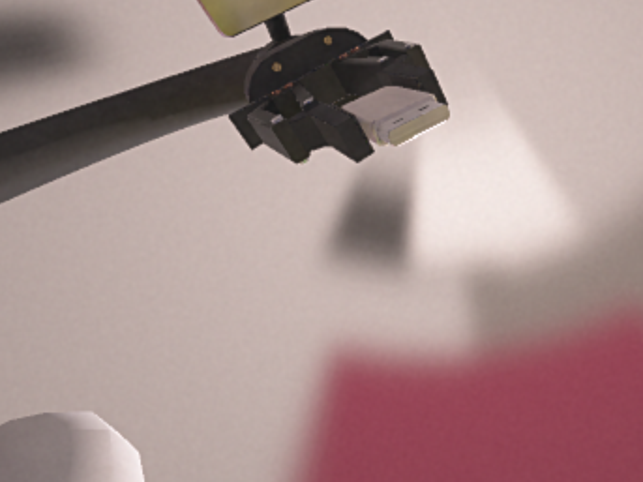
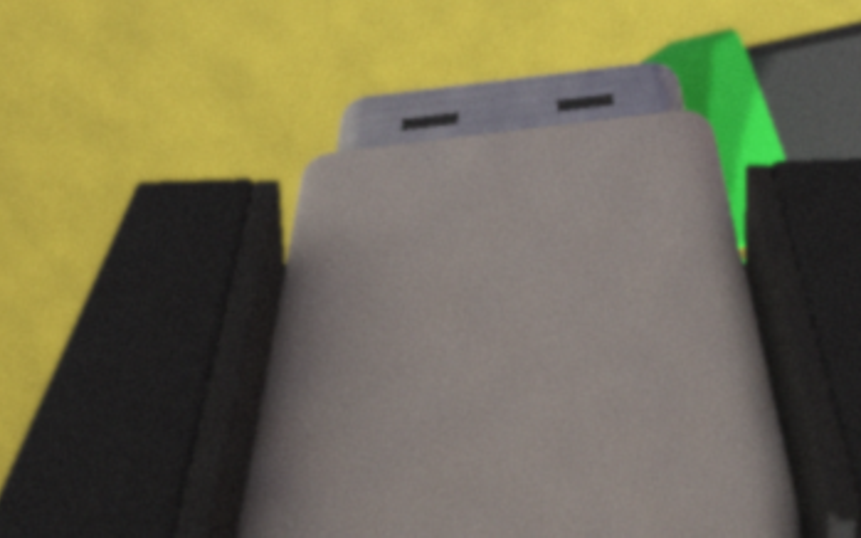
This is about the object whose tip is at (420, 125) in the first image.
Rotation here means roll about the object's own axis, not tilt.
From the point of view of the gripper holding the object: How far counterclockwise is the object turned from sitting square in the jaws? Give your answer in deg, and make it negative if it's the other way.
6
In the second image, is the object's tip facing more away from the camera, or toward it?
away
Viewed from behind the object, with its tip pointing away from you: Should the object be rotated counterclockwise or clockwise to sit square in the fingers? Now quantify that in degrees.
clockwise, 6°
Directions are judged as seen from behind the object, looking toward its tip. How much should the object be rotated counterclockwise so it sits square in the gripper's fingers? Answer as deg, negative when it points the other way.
-6
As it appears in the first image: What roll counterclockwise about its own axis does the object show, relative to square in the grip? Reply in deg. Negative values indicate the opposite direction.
-6
